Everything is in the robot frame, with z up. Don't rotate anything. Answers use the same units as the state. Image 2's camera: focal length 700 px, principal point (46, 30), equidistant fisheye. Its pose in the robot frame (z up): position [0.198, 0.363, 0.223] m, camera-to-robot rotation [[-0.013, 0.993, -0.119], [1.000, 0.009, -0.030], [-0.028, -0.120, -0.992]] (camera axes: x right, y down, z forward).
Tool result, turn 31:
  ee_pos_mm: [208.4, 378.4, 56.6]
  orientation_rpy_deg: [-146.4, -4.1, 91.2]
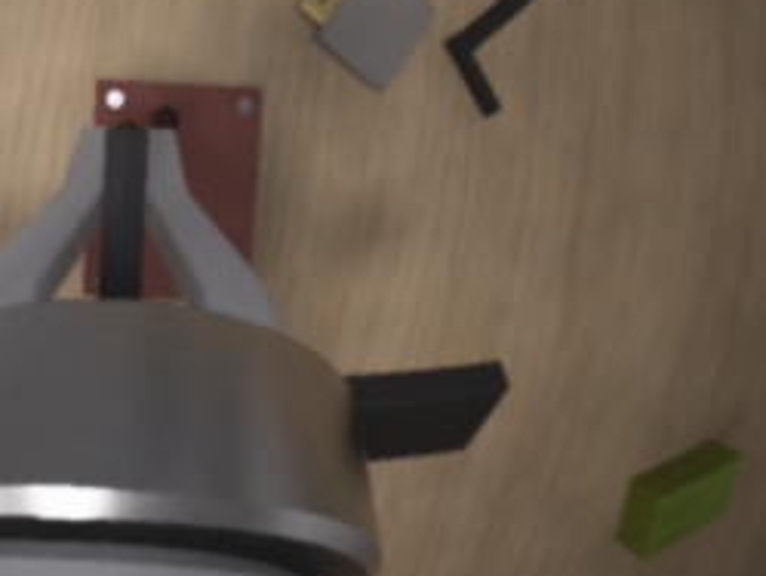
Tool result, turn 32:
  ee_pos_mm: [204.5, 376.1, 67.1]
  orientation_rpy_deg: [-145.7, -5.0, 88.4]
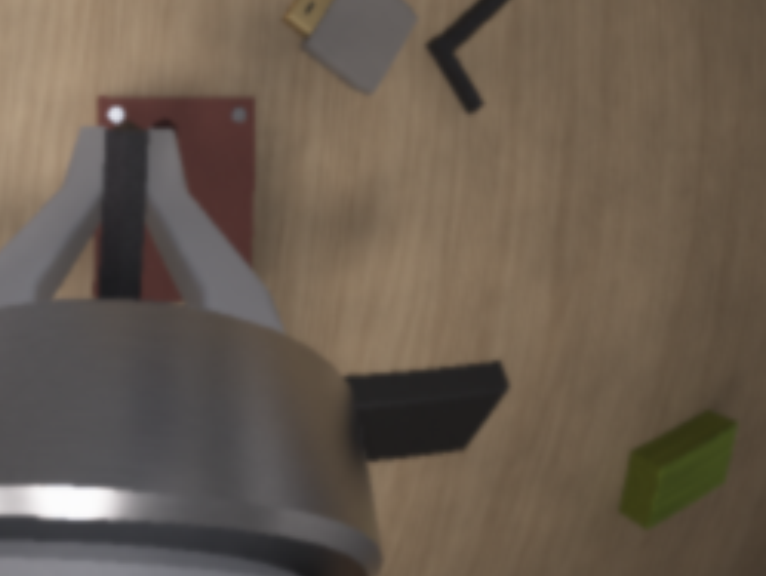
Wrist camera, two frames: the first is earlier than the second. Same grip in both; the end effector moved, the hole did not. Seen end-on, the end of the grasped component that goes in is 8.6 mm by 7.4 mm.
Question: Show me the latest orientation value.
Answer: [-145.7, -5.0, 88.4]

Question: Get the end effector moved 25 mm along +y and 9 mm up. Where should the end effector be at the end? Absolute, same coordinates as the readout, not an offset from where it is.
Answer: [204.5, 401.1, 76.1]

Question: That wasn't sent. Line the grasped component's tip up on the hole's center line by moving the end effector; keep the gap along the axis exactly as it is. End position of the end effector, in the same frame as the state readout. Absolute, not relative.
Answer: [204.3, 389.1, 67.1]
